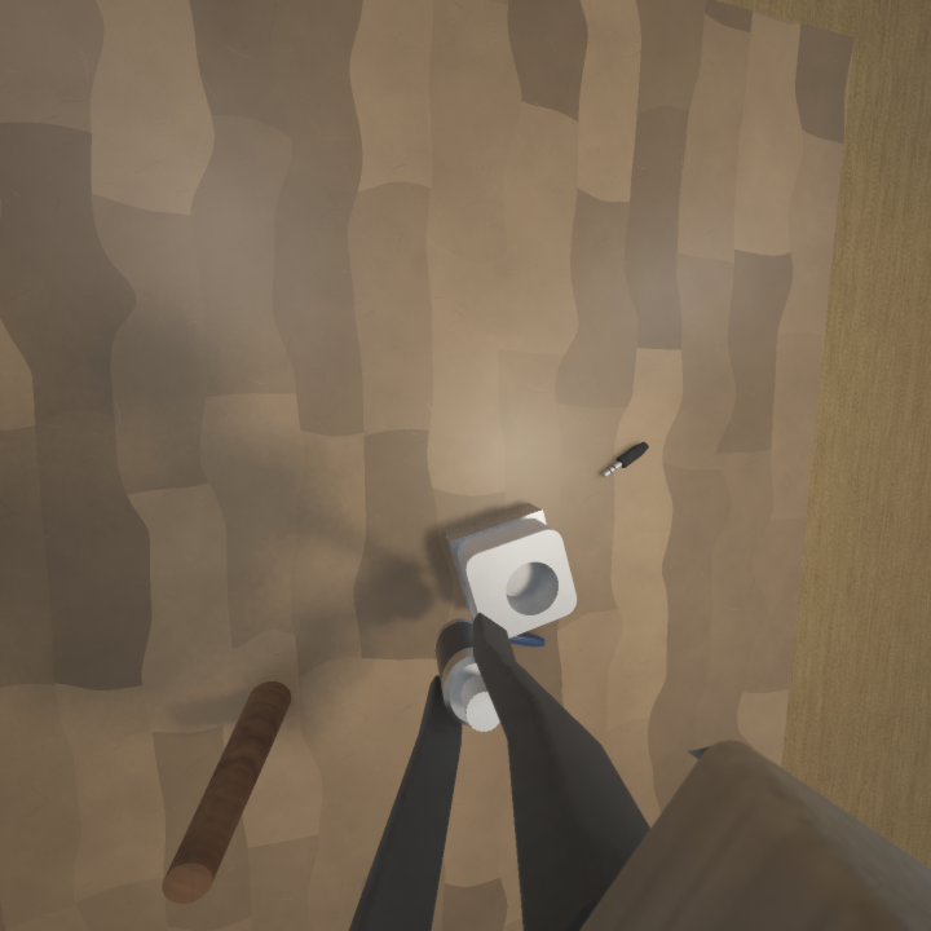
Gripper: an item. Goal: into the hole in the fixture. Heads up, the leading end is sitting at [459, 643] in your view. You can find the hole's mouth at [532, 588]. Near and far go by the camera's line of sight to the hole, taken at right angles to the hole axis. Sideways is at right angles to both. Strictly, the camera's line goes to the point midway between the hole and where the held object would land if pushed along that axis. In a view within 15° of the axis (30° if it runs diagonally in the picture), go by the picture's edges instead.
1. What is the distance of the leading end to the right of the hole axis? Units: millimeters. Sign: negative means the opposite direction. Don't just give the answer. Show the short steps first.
Leading end at [459, 643], hole at [532, 588]
Gap along the axis ≈ 2.3 mm
Pushed straight in, it lands at [458, 640]
Its miss has a component of 89.9 px to the left
Scale that way ≈ 2.0 px/mm
Offset = 89.9 / 2.0 = 45.0 mm
Answer: -45.0
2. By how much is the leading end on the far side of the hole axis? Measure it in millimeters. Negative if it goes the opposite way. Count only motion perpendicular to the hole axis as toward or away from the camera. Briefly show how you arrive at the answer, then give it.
Leading end at [459, 643], hole at [532, 588]
Gap along the axis ≈ 2.3 mm
Pushed straight in, it lands at [458, 640]
Its miss has a component of 5.1 px further from the camera
Scale that way ≈ 1.81 px/mm
Offset = 5.1 / 1.81 = 2.8 mm
Answer: 2.8
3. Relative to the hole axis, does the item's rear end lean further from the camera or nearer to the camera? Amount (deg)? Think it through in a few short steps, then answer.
Leading end at [459, 643]
50 mm back along its center line: [478, 694]
If it were straight, that would be at [484, 723]
The difference has a component of 24.7 px nearer to the camera
At about 2.45 px/mm, that's 24.7 / 2.45 = 10.1 mm
Its rear end leans asin(10.1 / 50) = 12° that way, so its leading end points further from the camera
Answer: Nearer, 12°
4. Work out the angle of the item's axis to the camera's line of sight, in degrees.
21°
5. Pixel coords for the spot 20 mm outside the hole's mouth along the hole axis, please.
[549, 607]
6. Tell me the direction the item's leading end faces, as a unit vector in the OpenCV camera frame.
[-0.15, 0.11, 0.98]
